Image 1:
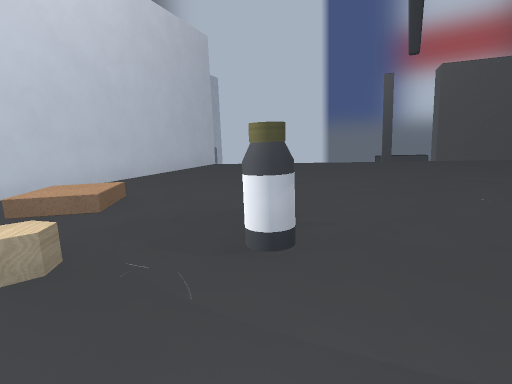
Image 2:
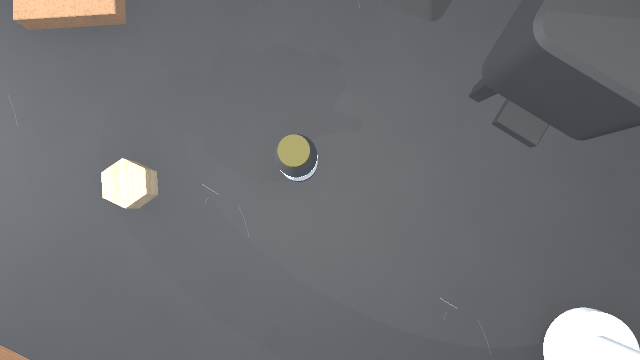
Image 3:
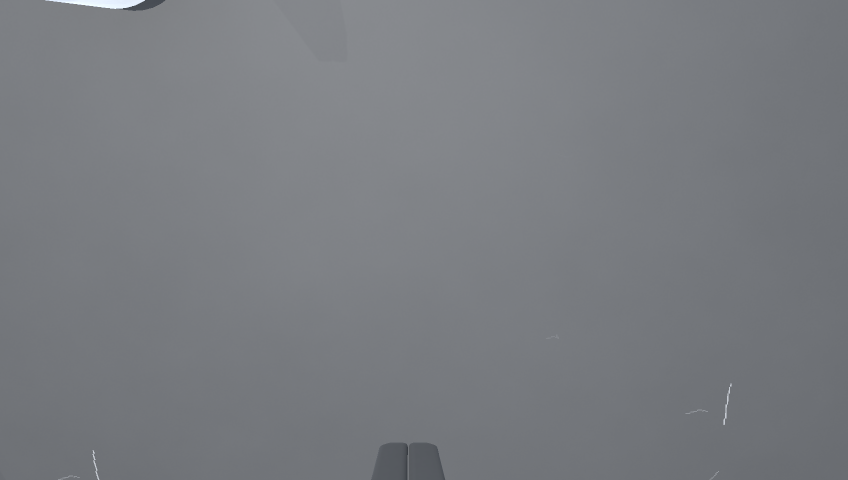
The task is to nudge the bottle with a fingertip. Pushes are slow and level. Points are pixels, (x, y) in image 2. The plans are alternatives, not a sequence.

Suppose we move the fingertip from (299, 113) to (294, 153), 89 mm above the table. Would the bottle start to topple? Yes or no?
Yes

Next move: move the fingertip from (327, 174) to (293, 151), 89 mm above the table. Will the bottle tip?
Yes.
